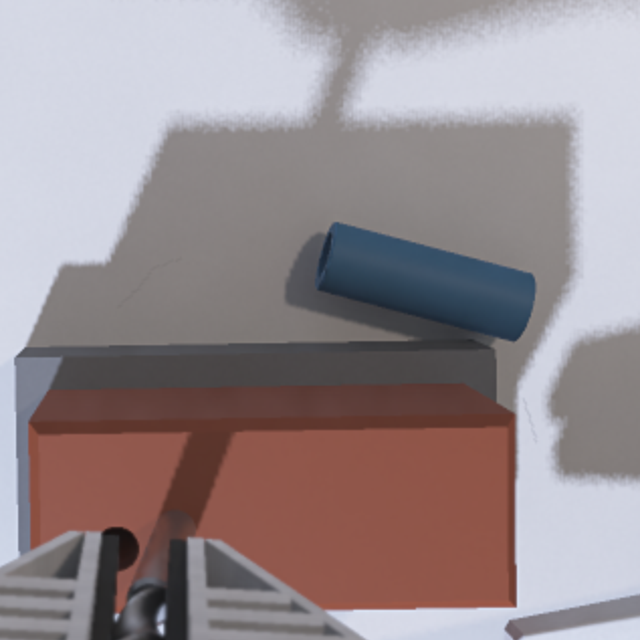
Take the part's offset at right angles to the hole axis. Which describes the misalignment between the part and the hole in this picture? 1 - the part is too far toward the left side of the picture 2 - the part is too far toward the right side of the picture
2

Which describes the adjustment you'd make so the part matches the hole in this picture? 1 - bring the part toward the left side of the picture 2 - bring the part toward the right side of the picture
1

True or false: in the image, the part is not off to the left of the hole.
True

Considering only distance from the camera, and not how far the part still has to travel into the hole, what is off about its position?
It is too close to the camera

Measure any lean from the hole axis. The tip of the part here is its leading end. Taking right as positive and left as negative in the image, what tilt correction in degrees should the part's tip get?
-6°

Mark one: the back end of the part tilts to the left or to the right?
left

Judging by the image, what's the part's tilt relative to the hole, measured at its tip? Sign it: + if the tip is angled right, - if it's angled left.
6°
